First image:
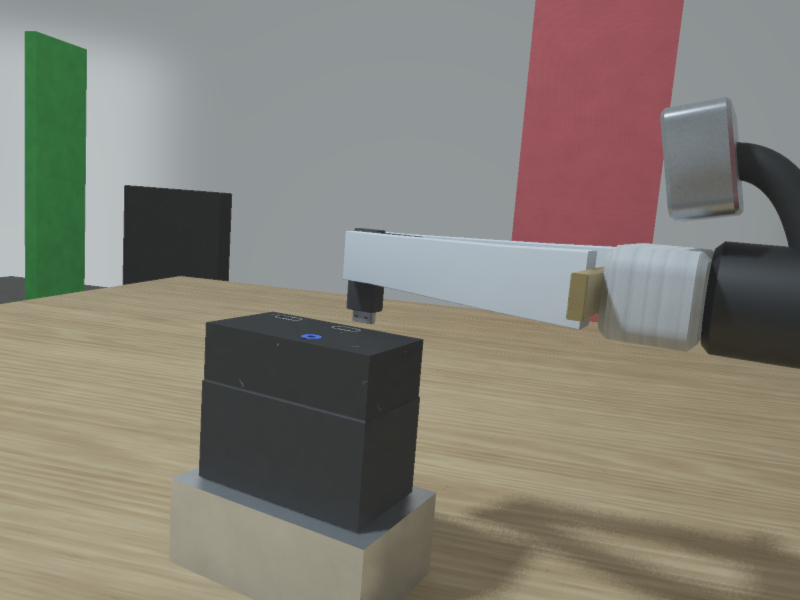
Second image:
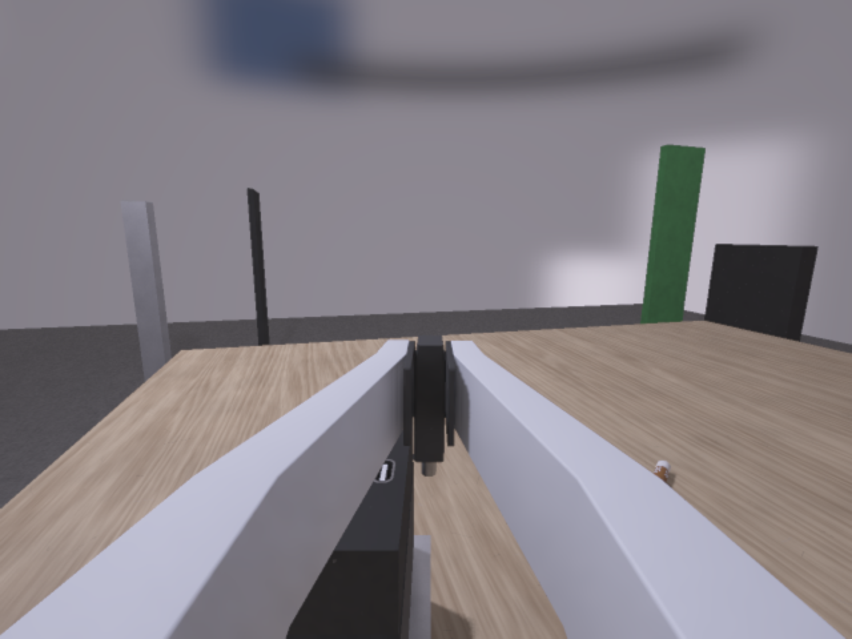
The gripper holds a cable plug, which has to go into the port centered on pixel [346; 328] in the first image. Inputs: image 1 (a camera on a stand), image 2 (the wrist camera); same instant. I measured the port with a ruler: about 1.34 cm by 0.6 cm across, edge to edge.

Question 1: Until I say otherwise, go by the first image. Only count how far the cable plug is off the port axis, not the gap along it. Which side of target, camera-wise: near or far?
Far.

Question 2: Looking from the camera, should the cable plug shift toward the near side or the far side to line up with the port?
Near side

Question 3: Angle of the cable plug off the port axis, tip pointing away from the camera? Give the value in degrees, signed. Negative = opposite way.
0.0

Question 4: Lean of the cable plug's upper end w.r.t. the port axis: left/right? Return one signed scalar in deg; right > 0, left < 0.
0.0

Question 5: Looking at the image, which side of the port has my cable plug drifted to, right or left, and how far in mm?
Right, 8 mm

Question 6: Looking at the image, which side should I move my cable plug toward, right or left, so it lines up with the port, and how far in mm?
Left, 8 mm
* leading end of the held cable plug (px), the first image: (363, 322)
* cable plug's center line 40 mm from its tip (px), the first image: (369, 243)
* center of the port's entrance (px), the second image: (383, 470)
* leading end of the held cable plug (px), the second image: (428, 467)
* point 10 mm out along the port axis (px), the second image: (383, 444)
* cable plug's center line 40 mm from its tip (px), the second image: (429, 360)
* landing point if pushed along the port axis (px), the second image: (428, 470)
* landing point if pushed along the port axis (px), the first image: (363, 324)
